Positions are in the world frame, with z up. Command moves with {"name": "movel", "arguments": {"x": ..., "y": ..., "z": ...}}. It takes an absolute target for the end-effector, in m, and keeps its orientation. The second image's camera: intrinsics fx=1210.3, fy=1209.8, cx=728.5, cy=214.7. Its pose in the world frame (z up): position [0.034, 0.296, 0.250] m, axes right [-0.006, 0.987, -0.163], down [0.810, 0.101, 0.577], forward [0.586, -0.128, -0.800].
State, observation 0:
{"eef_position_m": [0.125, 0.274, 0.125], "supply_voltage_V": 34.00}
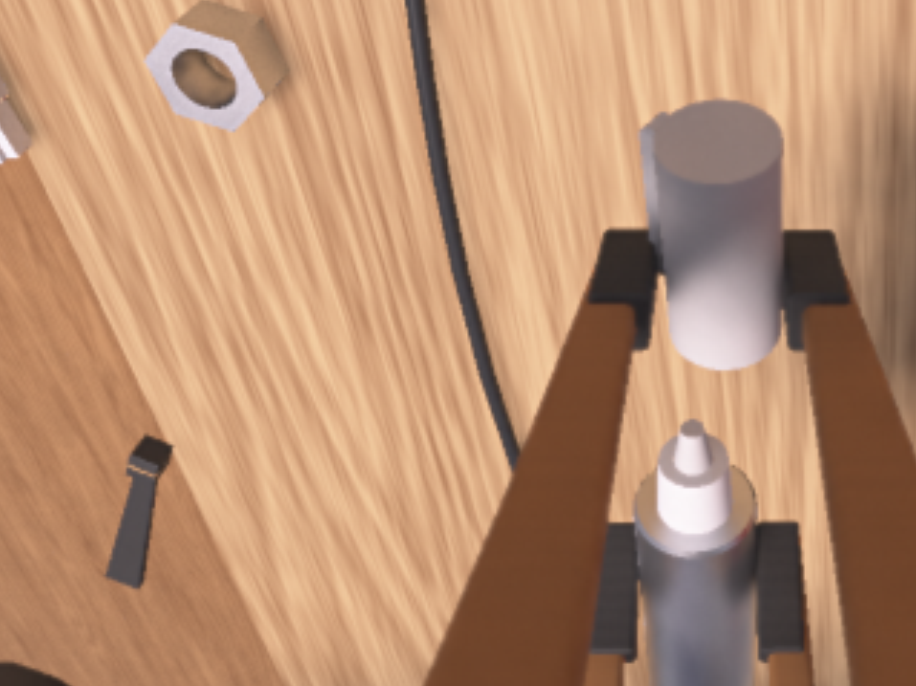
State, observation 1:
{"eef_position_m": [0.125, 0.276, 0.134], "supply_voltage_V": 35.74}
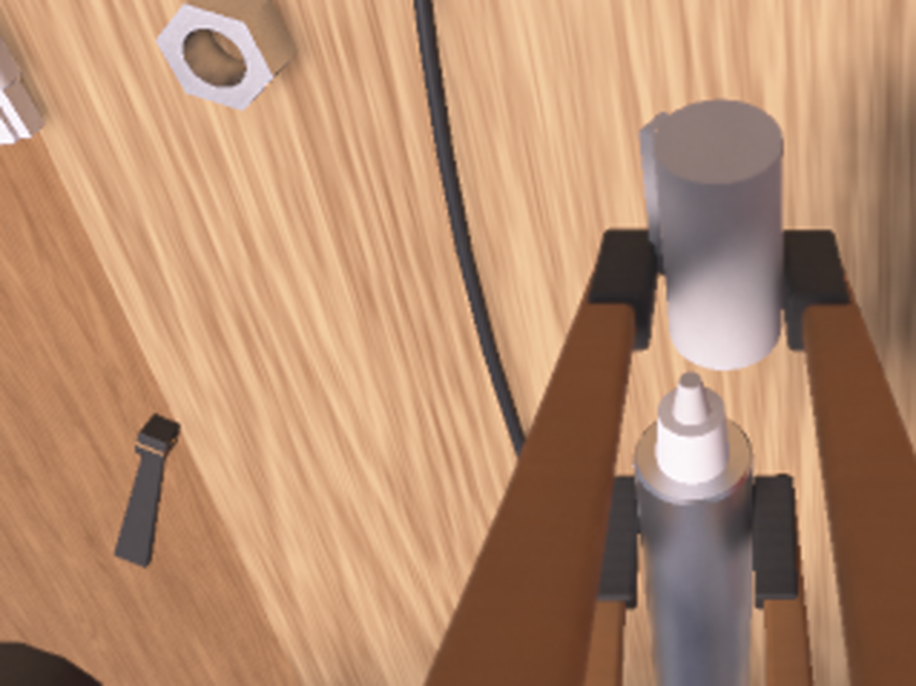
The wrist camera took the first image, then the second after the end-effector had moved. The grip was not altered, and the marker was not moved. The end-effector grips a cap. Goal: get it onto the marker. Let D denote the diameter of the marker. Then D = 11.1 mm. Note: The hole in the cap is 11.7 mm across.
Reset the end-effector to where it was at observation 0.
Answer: {"name": "movel", "arguments": {"x": 0.125, "y": 0.274, "z": 0.125}}
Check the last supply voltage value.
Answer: 35.74 V
